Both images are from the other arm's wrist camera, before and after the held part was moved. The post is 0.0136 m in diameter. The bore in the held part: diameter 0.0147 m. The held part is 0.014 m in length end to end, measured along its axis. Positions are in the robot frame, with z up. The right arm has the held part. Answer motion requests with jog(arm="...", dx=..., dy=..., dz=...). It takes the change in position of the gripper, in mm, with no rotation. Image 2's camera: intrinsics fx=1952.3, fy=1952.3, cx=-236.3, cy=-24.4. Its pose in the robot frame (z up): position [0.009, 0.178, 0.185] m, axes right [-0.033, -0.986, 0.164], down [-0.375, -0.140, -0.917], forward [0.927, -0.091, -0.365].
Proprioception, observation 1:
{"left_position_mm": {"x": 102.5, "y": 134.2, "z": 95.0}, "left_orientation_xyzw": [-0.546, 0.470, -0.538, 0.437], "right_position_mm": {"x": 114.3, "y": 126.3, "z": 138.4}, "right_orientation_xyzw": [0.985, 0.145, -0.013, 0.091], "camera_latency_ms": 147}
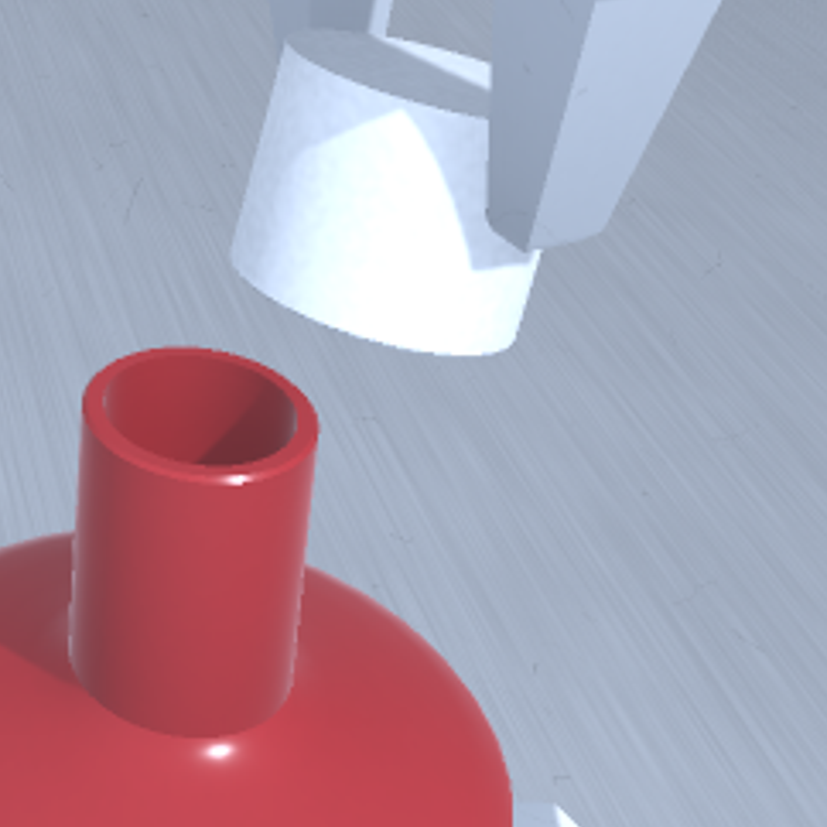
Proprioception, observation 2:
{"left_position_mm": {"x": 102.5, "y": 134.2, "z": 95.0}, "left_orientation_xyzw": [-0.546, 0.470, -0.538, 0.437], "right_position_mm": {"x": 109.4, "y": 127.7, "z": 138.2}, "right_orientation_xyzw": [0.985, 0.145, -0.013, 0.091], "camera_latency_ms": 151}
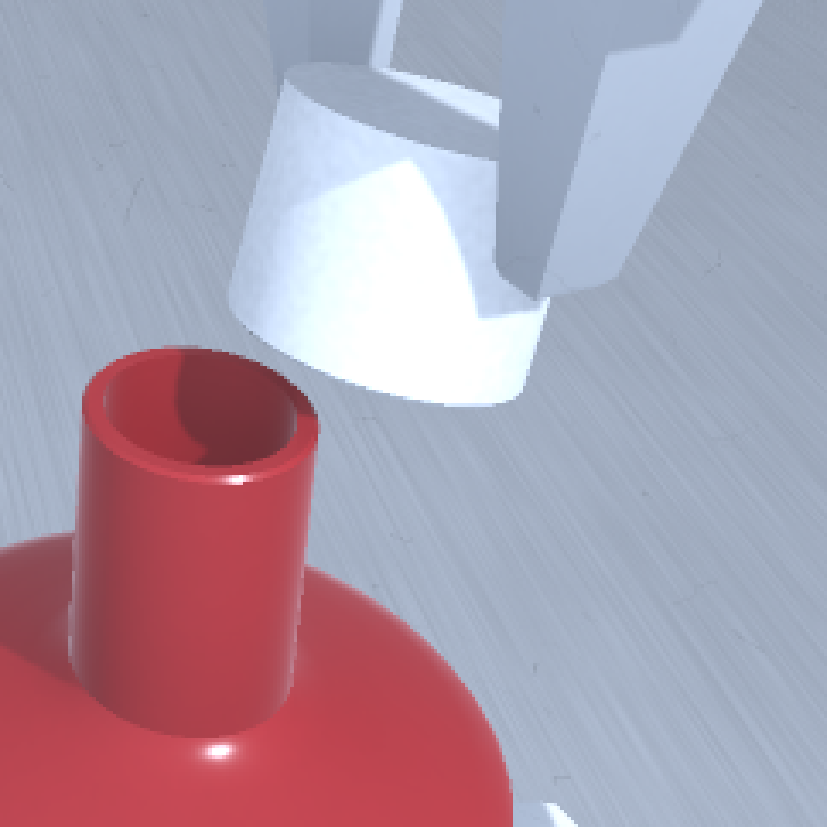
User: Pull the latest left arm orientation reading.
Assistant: [-0.546, 0.470, -0.538, 0.437]

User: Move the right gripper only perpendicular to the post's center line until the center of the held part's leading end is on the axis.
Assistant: jog(arm="right", dx=-3.0, dy=10.7, dz=-2.0)
